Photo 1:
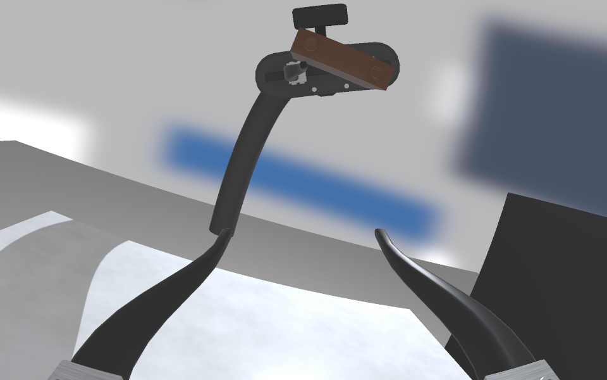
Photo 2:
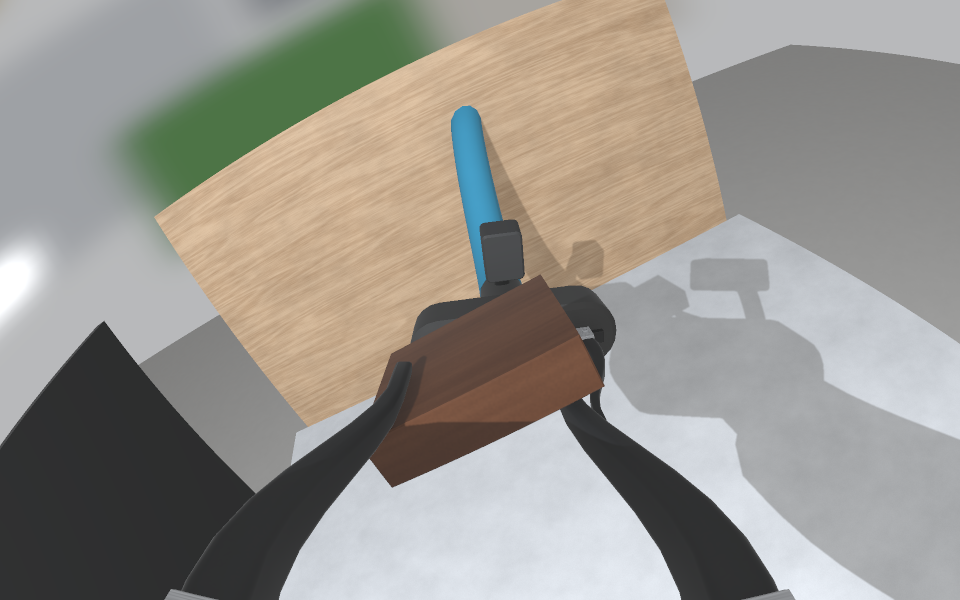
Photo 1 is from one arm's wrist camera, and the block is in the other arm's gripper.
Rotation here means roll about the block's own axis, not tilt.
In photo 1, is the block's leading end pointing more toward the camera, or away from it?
Toward
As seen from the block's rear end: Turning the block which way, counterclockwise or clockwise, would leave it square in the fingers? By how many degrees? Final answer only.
Clockwise, 29°
